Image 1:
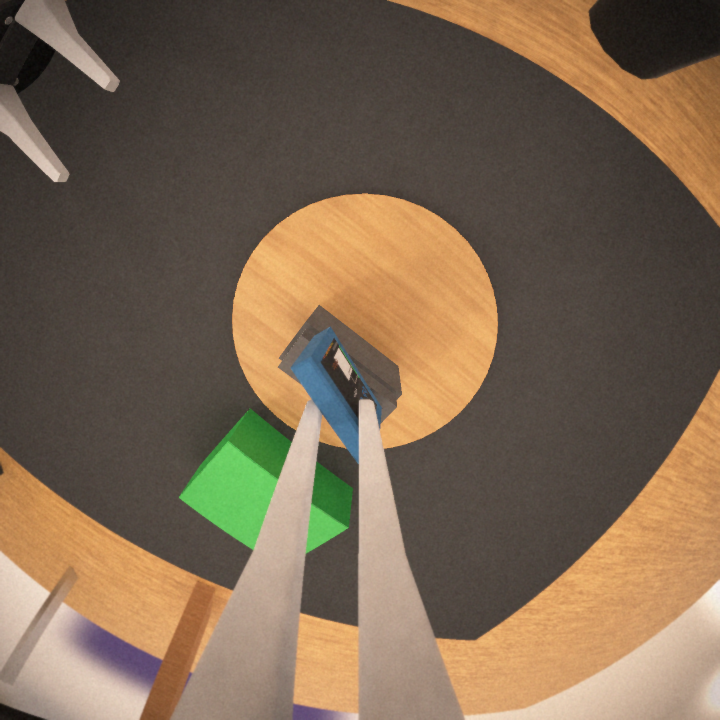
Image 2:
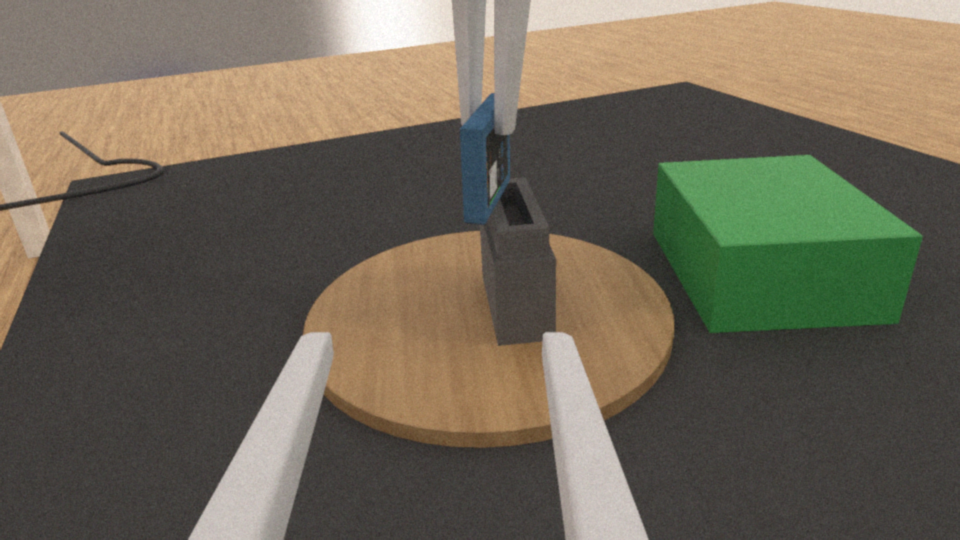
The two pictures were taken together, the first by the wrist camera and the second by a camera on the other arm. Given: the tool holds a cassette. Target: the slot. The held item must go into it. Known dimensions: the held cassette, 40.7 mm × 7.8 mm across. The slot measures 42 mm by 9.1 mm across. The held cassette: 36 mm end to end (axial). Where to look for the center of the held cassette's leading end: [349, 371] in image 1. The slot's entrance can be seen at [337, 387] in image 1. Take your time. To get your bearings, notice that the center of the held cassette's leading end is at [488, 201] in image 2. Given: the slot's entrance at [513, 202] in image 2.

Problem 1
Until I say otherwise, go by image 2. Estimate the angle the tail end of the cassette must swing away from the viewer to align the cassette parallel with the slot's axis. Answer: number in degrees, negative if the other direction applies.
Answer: 2
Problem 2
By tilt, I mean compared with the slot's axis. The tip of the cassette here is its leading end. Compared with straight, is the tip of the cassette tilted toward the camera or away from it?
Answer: The tip is tilted 2° away from the camera.
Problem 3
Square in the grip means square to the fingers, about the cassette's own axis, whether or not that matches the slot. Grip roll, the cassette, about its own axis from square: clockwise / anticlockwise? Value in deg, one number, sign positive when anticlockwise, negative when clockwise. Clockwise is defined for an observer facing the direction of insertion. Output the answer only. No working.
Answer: 31
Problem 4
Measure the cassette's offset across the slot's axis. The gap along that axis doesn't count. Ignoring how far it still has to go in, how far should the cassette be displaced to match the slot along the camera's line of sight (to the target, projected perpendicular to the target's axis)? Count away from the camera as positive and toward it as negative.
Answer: +2.0 mm
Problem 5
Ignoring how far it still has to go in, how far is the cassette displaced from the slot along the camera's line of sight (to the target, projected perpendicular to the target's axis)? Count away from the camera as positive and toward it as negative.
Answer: -2.0 mm
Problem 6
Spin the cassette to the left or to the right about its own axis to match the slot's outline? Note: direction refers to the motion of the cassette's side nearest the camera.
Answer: right
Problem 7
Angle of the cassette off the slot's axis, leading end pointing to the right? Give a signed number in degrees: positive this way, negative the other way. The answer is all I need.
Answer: -1
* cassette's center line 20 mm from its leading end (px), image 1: [342, 393]
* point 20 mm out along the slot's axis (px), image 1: [331, 410]
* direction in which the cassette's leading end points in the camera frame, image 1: [0.09, -0.35, 0.93]
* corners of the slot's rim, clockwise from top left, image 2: [494, 183], [516, 182], [534, 223], [509, 225]
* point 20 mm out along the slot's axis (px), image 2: [511, 152]
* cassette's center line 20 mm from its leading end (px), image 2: [487, 152]
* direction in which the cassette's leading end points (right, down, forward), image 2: [0.03, 0.87, 0.49]
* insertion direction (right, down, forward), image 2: [0.05, 0.89, 0.46]
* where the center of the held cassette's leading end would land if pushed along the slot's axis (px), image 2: [488, 205]
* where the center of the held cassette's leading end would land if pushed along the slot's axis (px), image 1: [349, 370]
